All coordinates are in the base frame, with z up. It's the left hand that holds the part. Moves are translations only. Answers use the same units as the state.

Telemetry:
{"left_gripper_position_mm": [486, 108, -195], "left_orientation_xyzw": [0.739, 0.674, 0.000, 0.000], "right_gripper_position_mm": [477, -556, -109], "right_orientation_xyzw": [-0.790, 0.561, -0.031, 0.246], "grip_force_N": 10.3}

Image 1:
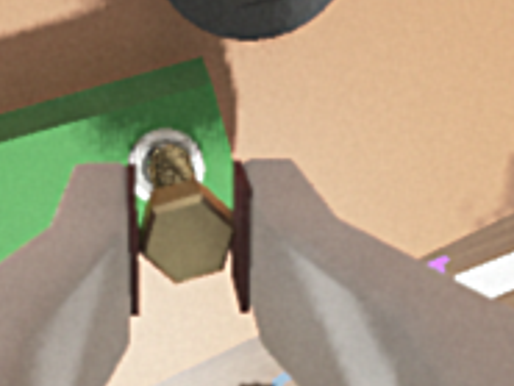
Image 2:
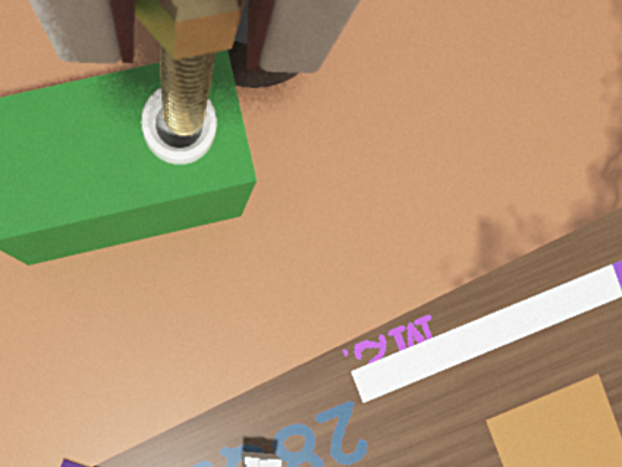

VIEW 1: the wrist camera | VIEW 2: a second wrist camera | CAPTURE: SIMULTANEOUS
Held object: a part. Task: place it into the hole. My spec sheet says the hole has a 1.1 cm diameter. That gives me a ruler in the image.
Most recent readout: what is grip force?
10.3 N
